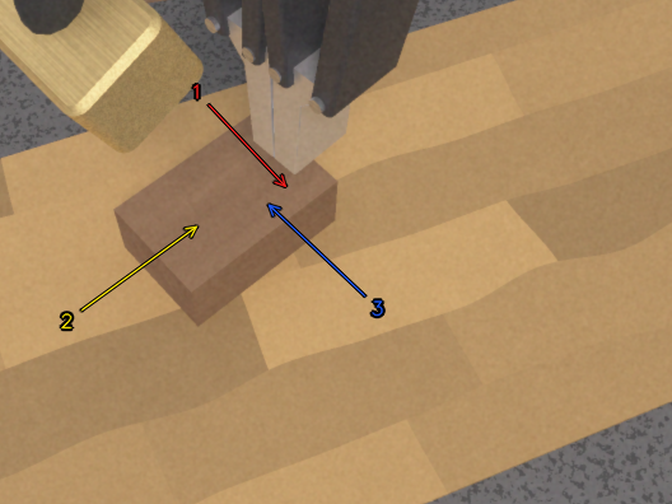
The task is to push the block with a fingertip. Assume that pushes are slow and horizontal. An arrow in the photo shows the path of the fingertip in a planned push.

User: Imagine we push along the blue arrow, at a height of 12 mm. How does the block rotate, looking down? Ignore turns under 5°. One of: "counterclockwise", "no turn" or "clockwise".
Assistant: counterclockwise
